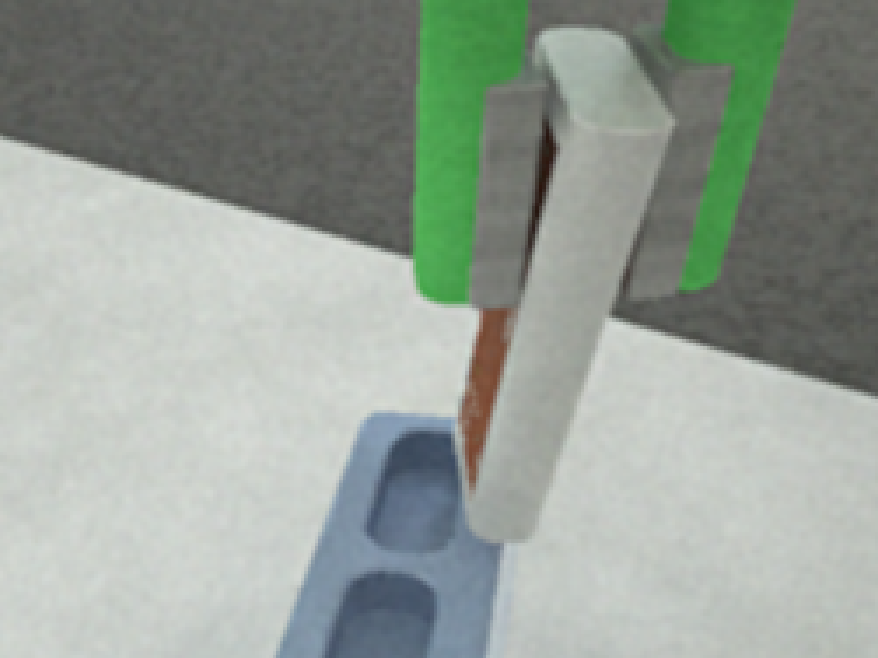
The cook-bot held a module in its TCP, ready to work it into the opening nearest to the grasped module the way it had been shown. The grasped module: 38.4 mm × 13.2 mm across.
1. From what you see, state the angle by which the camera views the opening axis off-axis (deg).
53 degrees
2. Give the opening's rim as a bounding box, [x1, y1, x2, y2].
[367, 427, 469, 550]
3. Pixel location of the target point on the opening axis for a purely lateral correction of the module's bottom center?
(420, 469)
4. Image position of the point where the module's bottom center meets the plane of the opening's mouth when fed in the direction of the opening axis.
(490, 492)
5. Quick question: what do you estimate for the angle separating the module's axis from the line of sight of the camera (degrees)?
50 degrees
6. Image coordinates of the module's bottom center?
(492, 477)
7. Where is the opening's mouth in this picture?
(420, 484)
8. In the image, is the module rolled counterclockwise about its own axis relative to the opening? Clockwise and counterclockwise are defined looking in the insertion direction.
Yes
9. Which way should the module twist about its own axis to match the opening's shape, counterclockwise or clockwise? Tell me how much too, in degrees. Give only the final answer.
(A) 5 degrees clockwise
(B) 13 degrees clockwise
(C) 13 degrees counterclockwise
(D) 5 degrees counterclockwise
B
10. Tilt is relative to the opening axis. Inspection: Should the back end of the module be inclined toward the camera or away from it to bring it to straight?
The back end should be inclined 4° away from the camera.
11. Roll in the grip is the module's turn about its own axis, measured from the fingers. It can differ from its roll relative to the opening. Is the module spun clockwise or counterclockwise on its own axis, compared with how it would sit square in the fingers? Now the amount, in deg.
0 degrees
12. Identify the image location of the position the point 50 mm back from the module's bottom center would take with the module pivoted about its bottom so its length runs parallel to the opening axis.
(525, 231)
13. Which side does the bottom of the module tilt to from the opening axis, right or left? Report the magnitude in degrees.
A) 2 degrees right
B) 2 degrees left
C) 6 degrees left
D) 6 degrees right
C
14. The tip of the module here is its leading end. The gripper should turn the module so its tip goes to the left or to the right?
So the tip goes to the right.
